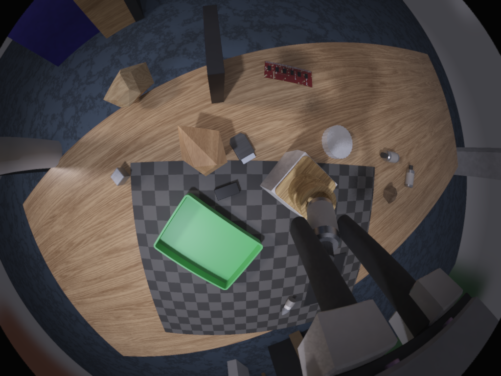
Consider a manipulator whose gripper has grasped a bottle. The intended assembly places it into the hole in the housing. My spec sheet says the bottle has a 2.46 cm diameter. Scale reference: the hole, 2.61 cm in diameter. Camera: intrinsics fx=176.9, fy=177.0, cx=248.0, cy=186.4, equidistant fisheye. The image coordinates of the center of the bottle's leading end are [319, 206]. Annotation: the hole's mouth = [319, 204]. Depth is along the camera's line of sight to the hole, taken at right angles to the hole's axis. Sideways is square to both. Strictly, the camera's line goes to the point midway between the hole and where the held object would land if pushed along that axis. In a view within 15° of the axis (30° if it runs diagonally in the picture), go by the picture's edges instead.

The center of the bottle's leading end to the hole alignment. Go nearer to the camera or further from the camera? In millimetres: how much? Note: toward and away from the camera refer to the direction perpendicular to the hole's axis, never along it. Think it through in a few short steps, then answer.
Leading end at [319, 206], hole at [319, 204]
Gap along the axis ≈ 11.7 mm
Pushed straight in, it lands at [315, 202]
Its miss has a component of 4.8 px nearer to the camera
Scale that way ≈ 0.87 px/mm
Offset = 4.8 / 0.87 = 5.5 mm
So: 5.5 mm further

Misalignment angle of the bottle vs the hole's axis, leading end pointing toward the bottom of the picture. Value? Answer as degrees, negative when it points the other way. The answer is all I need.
-22
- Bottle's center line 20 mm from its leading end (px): [321, 221]
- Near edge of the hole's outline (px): [311, 196]
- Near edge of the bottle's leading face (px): [312, 199]
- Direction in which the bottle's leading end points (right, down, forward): [0.22, -0.54, 0.81]
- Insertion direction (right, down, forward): [-0.01, -0.28, 0.96]
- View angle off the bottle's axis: 40°
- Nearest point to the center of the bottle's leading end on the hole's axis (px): [323, 209]
